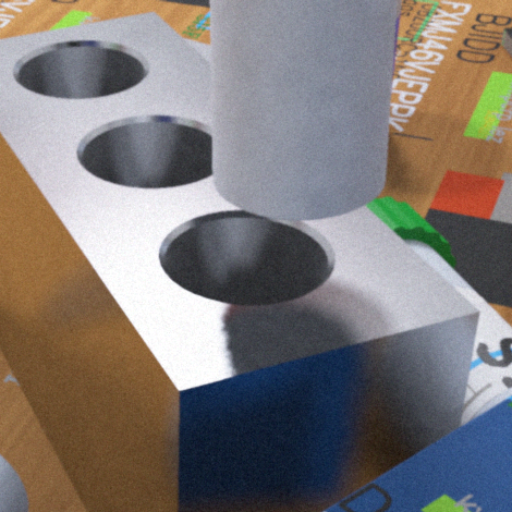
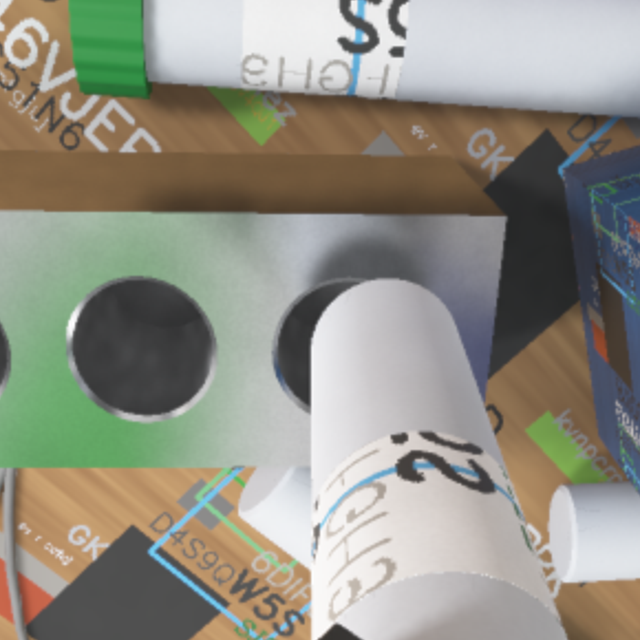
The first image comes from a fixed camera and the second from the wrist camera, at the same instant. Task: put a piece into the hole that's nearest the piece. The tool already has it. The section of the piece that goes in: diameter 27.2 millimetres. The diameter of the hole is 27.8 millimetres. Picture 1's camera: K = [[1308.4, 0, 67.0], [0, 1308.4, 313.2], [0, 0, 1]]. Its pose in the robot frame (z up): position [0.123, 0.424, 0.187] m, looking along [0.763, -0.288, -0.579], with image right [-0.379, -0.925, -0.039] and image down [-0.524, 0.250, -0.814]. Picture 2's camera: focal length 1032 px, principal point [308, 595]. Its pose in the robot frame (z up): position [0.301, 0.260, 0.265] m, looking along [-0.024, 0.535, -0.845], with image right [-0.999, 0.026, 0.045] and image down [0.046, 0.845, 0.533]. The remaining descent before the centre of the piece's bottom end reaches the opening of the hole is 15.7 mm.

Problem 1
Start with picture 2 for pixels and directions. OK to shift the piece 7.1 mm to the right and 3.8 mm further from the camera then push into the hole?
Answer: No. That move goes the wrong way. Swing the piece's rear end 2.8° to the right, pivoting on its tip. Move the piece 7.1 mm to the left and 3.8 mm further from the camera. Then push it straight in.
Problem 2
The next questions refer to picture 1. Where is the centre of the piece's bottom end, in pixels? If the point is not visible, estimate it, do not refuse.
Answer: [298, 182]
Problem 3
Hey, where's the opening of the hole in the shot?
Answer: [246, 255]
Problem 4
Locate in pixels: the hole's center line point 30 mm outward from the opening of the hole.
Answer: [253, 94]
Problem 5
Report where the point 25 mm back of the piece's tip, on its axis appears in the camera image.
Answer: [301, 35]
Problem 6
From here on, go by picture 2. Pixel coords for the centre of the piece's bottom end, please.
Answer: [384, 350]
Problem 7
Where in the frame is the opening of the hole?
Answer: [346, 352]
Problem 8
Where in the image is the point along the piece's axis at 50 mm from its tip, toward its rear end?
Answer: [405, 473]
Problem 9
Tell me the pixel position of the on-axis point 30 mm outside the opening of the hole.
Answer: [359, 409]
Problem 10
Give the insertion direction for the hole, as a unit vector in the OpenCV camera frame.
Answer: [-0.05, -0.53, 0.84]
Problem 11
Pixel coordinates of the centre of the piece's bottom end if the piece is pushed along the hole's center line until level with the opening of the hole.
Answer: [376, 324]
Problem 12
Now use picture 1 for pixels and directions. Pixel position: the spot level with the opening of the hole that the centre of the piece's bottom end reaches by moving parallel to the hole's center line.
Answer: [292, 264]
